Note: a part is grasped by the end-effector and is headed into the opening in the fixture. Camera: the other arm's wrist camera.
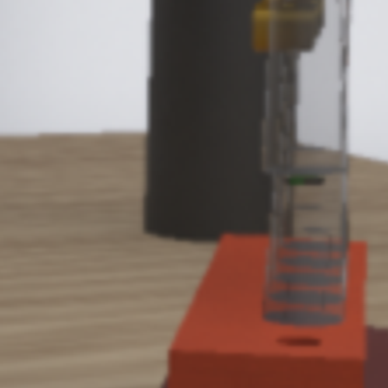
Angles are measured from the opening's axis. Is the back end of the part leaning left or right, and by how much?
Left, 2.2°
